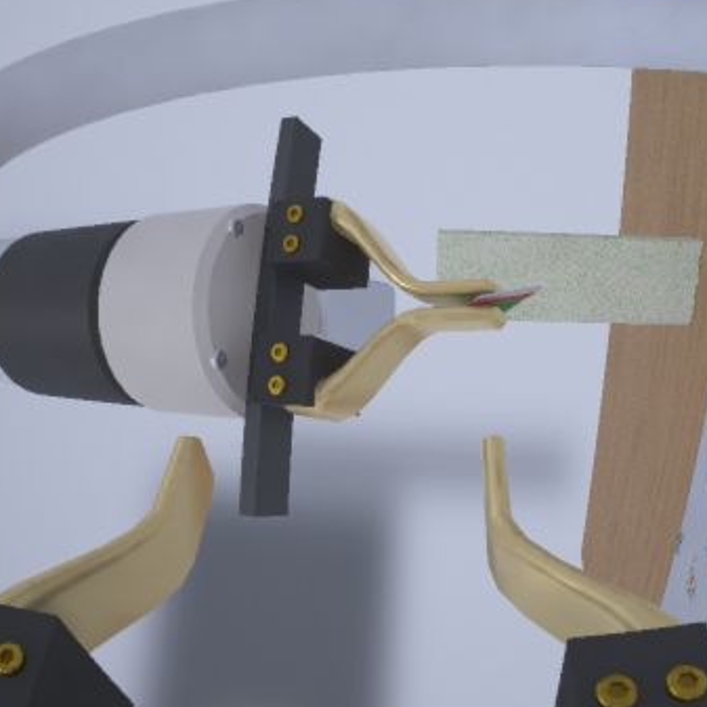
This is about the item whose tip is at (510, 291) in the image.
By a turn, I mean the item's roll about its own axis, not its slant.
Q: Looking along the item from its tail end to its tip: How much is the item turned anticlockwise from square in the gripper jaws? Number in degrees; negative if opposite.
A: -14
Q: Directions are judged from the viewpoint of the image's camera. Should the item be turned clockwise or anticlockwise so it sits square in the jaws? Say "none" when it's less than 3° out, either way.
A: clockwise
